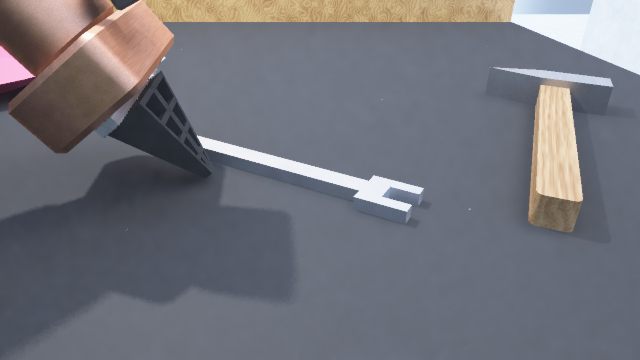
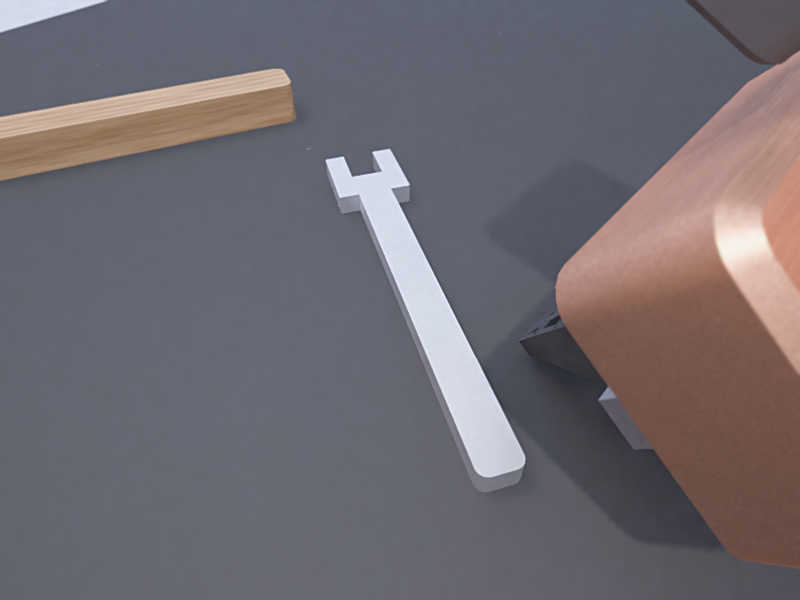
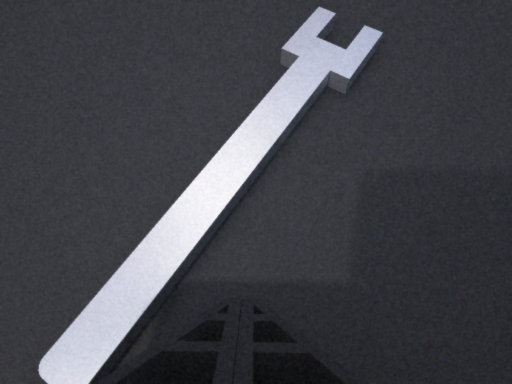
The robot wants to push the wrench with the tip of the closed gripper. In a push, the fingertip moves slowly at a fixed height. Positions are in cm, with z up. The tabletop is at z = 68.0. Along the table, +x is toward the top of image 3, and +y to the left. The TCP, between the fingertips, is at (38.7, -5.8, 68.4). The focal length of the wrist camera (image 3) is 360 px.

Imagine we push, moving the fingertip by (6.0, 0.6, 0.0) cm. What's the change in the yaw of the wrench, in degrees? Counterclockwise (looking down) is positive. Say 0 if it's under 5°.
-17

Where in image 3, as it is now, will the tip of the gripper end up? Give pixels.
(226, 132)

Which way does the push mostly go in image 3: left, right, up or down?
up

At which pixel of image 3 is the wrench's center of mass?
(254, 144)

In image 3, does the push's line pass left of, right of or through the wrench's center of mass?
Left of it

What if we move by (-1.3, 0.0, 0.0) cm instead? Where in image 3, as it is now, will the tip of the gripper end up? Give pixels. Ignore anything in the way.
(240, 358)

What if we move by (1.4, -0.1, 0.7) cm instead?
(246, 249)
